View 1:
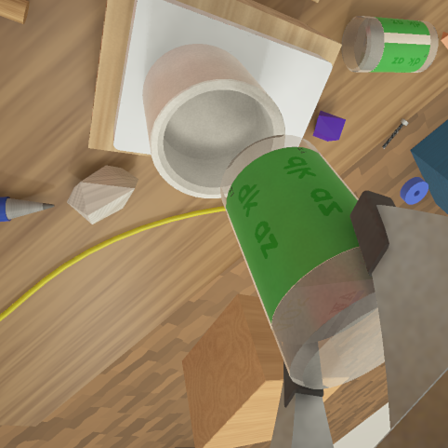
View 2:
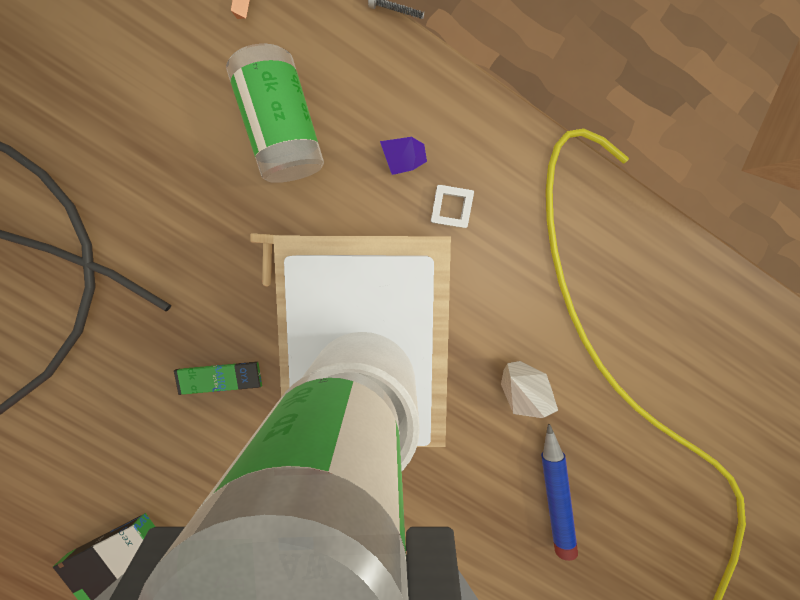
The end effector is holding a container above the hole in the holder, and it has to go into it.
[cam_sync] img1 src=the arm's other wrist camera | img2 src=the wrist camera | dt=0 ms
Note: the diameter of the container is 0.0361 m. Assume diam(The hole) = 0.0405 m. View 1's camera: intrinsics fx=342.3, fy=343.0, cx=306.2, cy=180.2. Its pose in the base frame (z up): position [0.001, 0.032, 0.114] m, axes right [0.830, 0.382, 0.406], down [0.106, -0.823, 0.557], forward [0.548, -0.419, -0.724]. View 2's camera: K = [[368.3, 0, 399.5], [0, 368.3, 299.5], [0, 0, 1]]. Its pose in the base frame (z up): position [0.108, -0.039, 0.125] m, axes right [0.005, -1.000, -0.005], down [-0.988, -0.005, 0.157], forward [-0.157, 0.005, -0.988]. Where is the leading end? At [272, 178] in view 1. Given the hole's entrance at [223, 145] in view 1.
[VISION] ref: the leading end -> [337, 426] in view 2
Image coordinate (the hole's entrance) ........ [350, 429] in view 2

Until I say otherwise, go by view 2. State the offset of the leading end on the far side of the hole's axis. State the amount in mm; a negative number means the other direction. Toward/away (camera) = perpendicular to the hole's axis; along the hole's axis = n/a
-11
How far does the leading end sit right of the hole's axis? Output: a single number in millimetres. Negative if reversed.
-4
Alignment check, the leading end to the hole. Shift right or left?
right
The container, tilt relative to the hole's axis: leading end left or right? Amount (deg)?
left, 1°
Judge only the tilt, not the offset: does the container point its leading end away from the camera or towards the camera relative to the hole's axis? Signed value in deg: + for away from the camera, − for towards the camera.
2
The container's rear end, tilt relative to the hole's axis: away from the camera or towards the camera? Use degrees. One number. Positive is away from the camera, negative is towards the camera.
-2
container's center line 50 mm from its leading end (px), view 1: [344, 300]
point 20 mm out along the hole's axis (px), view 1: [237, 175]
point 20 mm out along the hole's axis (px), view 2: [340, 463]
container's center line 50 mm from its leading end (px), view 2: [292, 576]
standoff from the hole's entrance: 21 mm
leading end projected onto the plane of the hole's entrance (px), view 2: [347, 397]
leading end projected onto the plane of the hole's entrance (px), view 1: [254, 148]
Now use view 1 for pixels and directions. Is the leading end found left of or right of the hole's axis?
right
